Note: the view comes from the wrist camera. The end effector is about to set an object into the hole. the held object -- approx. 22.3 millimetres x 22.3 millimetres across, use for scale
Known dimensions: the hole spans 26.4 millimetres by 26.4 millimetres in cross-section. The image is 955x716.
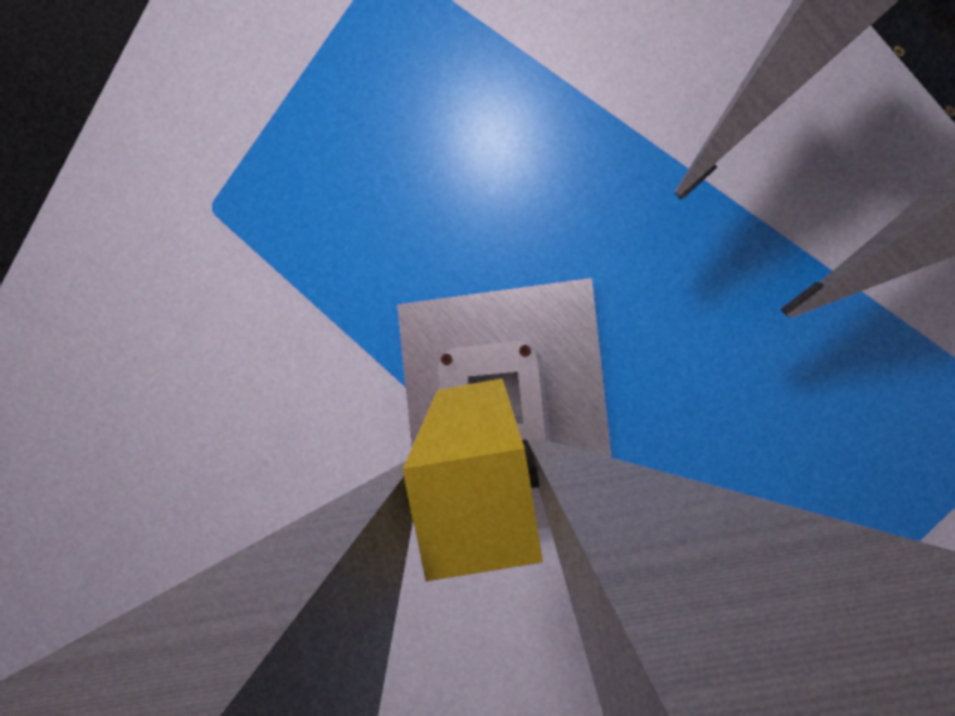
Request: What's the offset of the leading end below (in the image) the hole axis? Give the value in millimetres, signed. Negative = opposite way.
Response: -1.1
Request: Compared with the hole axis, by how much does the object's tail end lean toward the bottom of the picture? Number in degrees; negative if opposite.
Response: +8
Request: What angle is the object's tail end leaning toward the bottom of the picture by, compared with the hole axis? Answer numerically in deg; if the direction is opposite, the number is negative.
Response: +8
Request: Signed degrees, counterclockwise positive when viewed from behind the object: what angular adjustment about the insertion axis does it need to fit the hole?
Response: -3
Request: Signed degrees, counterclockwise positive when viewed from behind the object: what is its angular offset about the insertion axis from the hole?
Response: +3
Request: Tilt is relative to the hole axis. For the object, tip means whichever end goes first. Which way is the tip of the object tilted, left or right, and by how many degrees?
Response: Left, 11 degrees
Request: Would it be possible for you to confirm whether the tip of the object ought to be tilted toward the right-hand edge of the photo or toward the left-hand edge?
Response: It ought to be tilted toward the right-hand edge.
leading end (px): (475, 416)
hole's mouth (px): (495, 399)
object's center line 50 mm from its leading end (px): (474, 469)
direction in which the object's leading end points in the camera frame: [0.00, -0.13, 0.99]
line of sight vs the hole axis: 10°
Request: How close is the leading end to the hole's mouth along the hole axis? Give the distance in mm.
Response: Hard to tell from nearly end-on: probably 73 to 98 mm. A look from the side would settle it.
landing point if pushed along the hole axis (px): (507, 397)
